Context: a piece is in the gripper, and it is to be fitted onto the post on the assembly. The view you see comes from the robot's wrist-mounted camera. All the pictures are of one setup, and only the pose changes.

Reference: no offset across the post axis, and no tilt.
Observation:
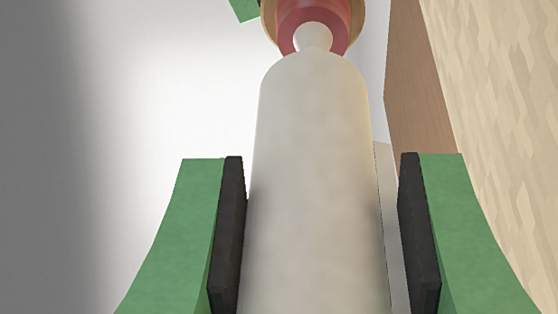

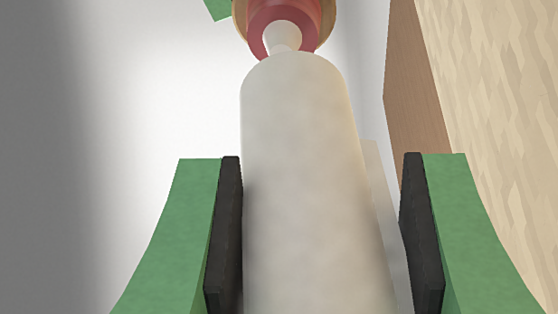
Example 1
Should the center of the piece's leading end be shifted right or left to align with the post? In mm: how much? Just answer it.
2.1 mm left
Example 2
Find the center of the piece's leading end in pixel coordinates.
(293, 98)
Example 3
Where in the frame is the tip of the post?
(281, 55)
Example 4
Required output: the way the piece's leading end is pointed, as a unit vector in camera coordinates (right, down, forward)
[-0.09, -0.68, 0.73]
